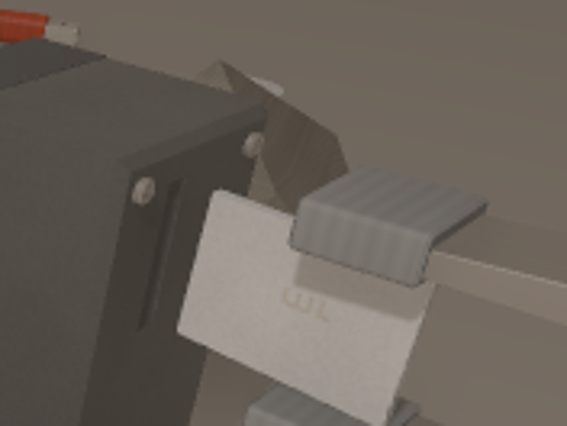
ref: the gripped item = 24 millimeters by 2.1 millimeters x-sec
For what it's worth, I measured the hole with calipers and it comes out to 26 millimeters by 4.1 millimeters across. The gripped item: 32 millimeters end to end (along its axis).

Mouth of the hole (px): (160, 257)
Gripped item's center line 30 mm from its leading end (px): (397, 347)
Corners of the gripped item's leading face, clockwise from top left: (211, 191), (219, 188), (183, 327), (175, 331)
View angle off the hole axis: 66°
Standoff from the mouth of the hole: 0.006 m
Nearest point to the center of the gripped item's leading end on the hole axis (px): (195, 271)
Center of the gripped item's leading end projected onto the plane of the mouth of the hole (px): (162, 248)
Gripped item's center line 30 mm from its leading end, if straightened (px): (402, 341)
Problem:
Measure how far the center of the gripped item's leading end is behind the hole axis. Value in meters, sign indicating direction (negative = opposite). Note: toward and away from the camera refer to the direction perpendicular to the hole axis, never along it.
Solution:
-0.001
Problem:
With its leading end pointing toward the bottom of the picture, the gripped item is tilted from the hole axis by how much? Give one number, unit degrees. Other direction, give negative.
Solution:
-2
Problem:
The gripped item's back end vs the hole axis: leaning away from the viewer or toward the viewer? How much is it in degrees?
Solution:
Toward, 1°
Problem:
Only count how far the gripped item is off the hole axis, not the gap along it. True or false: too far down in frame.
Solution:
False
